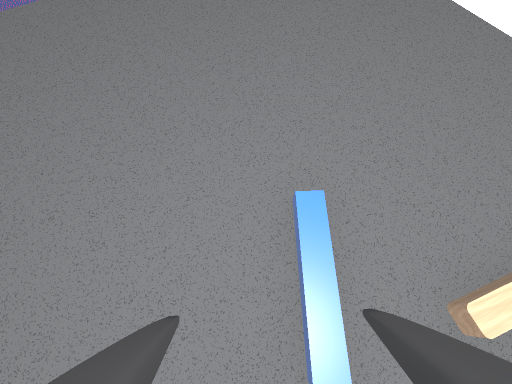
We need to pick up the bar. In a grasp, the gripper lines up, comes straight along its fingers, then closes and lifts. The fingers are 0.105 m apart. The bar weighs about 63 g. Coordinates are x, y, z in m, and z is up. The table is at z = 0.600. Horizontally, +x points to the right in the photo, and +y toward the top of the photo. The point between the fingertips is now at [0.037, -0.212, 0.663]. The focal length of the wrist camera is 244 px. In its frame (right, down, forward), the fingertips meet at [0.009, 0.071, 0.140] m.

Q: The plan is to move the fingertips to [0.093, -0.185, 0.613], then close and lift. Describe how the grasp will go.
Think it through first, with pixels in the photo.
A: Open fingertips: [271, 277] and [400, 273]
Their height above the table: 0.013 m
Way in: clear.
The fingers overlap it by 0.007 m from their tips.
Width at the pads: 0.026 m
Once gripped, the pads press on it head-on.
Weight: about 63 g
Center of mass: [316, 275]
The pads can hold that.
Answer: It's held firmly, and lifts cleanly.
